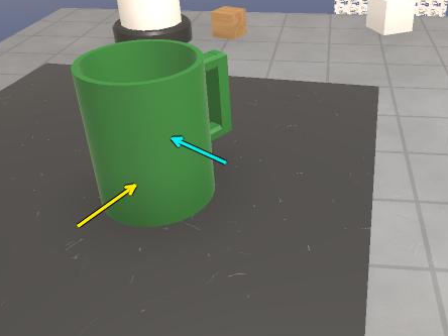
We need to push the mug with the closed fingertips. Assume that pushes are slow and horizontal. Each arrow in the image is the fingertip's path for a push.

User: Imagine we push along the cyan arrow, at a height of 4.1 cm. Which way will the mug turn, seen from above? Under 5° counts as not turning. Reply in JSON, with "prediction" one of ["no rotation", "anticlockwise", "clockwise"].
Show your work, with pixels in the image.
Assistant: The push goes from [225, 162] to [172, 138].
In the image, it goes mostly left.
The center of mass is at [159, 134].
The push's line passes through the center of mass.
Pushing left, through the center of mass, slides it with almost no turn.
Answer: {"prediction": "no rotation"}
